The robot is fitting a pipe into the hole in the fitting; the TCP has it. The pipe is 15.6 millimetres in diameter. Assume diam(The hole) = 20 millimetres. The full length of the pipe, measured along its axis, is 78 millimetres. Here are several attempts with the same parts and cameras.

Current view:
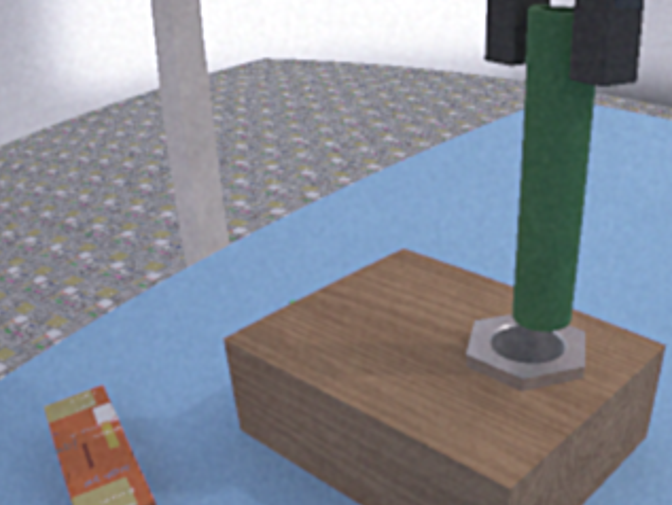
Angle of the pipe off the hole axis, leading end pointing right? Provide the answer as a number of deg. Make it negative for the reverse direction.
0

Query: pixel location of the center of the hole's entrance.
(527, 342)

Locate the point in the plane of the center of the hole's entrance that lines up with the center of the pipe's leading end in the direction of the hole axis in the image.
(538, 348)

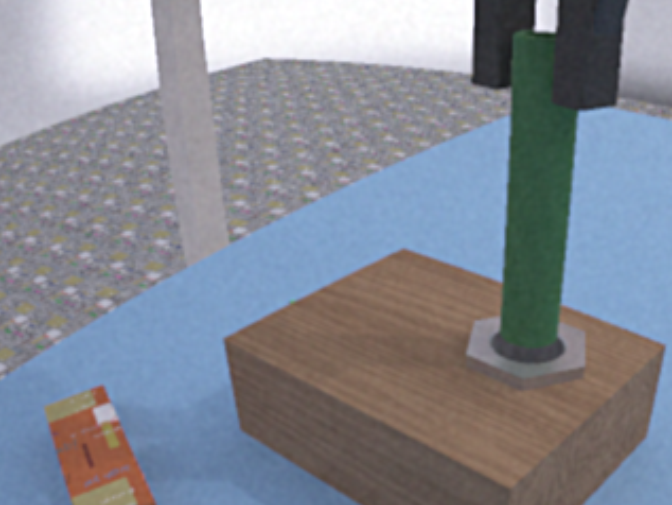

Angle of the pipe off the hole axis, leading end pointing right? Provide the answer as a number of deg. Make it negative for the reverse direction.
0

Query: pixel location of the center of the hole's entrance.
(527, 342)

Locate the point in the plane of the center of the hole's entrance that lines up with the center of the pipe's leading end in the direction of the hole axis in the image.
(527, 342)

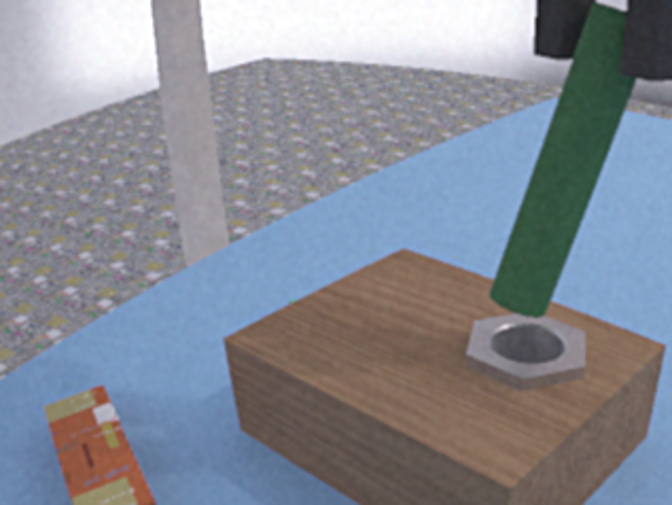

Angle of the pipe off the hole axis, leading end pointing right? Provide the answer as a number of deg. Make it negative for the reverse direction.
-15

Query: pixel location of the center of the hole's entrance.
(527, 342)

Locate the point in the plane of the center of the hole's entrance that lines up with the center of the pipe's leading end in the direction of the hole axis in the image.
(514, 344)

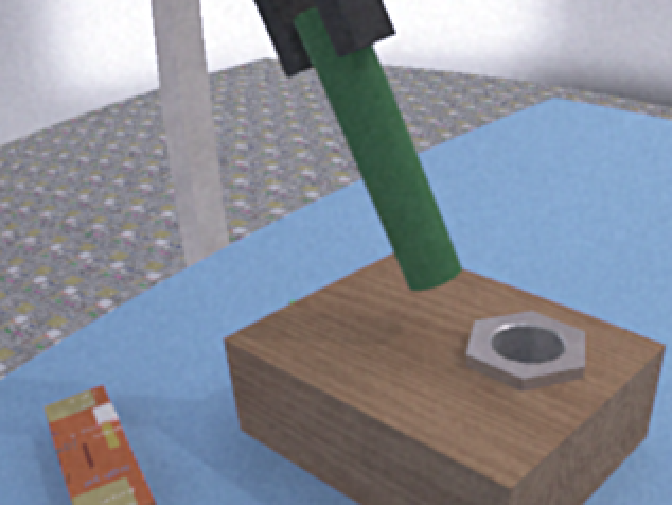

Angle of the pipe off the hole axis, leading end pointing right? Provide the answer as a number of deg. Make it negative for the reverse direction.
21

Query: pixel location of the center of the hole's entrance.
(527, 342)

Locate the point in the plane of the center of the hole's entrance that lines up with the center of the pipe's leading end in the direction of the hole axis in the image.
(435, 320)

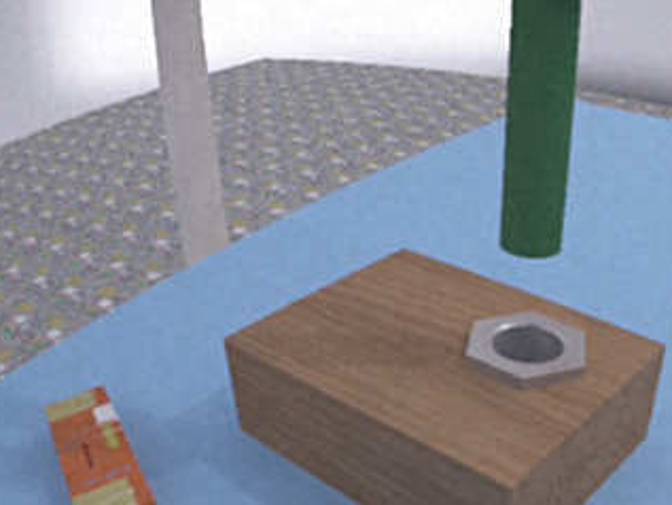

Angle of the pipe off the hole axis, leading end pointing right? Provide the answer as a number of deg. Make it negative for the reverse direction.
0

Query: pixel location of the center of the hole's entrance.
(527, 342)

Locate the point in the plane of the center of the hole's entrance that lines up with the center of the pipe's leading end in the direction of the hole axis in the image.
(523, 342)

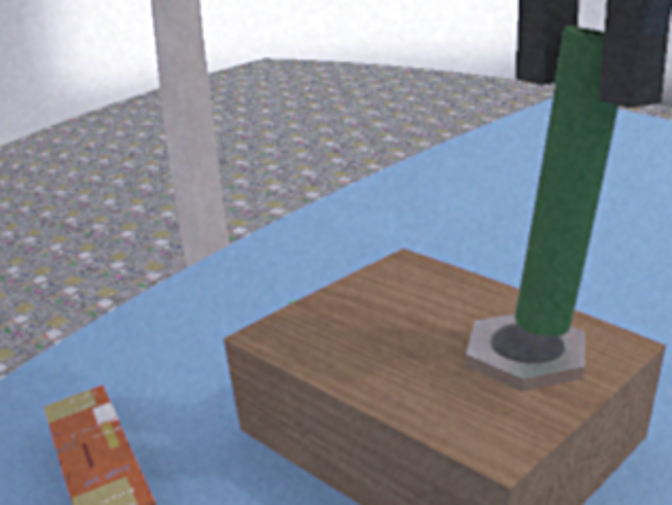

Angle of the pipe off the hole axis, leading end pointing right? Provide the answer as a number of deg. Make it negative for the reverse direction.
-6

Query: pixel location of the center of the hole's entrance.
(527, 342)

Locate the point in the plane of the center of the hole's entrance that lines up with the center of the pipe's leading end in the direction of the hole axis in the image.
(541, 335)

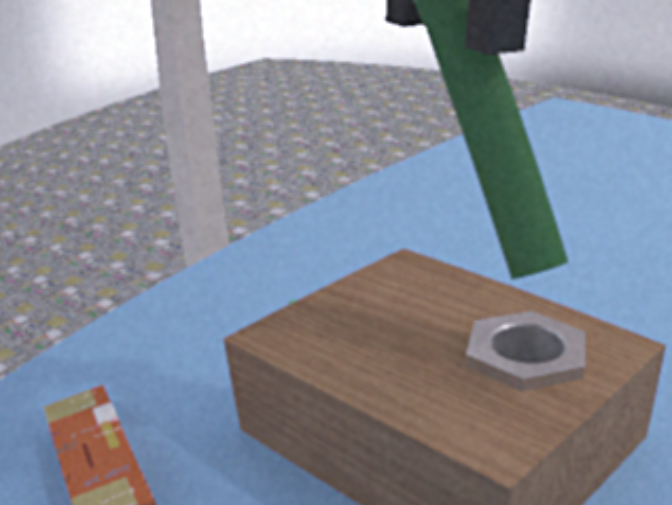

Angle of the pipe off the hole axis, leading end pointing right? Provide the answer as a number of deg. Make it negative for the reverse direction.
22

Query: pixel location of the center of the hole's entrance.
(527, 342)

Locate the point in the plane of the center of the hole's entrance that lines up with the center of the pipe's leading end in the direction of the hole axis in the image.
(534, 339)

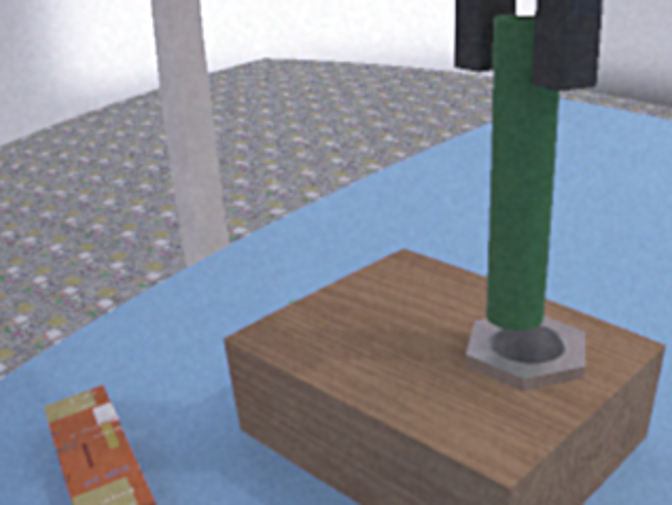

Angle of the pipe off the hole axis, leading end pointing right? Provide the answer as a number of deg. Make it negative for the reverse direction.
0

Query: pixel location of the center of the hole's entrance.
(527, 342)

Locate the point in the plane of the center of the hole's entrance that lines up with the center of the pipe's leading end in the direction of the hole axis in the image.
(513, 337)
